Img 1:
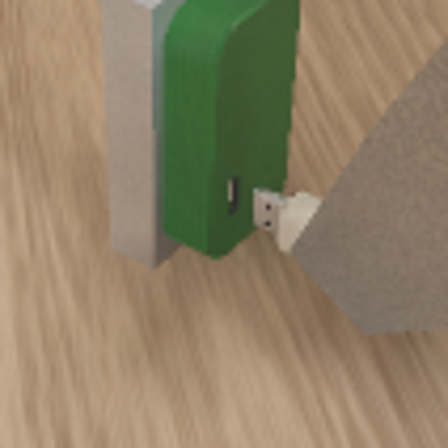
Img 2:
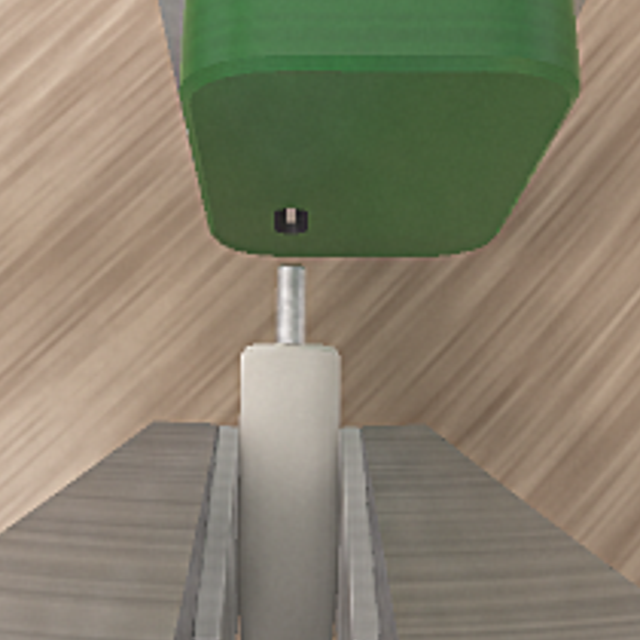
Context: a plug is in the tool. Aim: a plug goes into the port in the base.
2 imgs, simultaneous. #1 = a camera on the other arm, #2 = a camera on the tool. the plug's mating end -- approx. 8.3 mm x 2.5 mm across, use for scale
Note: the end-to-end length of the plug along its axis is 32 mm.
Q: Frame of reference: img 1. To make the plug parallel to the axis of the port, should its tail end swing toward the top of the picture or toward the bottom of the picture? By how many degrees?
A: 0°
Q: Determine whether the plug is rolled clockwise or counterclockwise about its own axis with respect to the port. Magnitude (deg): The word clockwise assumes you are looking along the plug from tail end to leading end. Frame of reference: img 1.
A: 0°
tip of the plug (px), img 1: [256, 204]
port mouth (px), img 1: [234, 195]
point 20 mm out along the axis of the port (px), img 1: [329, 238]
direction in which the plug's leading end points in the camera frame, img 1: [-0.81, -0.40, 0.43]
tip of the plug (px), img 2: [291, 274]
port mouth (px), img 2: [290, 221]
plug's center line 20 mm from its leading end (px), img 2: [288, 505]
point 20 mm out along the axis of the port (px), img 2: [286, 449]
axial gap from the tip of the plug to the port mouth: 5 mm
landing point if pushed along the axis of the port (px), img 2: [292, 221]
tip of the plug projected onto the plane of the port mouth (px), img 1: [234, 195]
